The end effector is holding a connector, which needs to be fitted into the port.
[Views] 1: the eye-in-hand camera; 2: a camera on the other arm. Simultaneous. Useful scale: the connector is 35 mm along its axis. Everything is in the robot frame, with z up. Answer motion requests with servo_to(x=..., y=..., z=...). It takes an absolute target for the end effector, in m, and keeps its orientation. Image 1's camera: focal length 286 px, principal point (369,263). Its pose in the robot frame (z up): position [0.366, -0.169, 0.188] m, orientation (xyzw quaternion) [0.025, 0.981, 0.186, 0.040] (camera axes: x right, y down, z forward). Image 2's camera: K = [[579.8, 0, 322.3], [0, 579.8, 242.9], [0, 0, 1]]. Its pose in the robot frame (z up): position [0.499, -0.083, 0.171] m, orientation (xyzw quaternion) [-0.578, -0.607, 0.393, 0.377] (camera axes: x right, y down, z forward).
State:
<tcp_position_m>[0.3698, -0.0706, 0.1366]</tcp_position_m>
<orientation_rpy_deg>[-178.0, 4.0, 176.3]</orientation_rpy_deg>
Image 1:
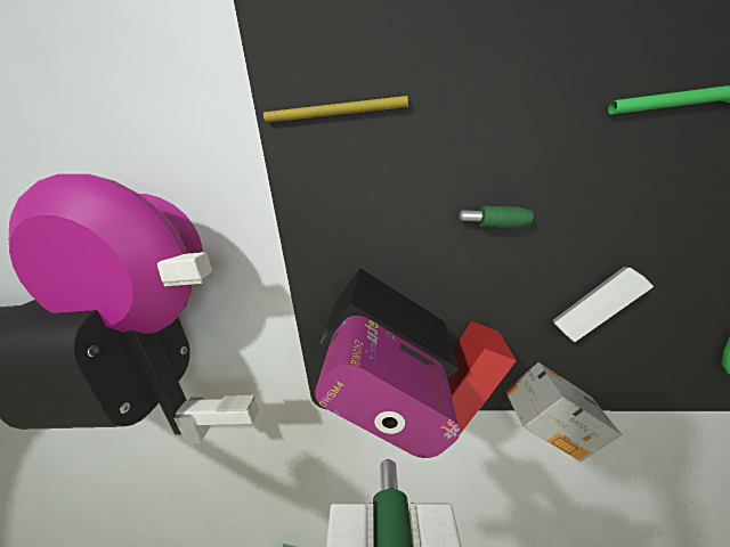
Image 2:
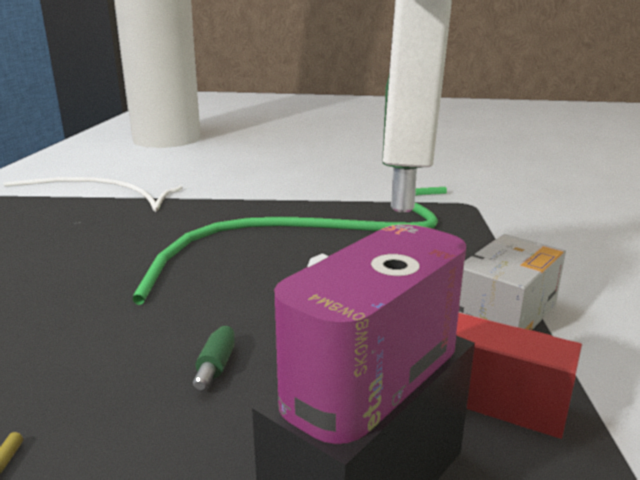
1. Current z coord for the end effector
0.1366
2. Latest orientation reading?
[-178.0, 4.0, 176.3]
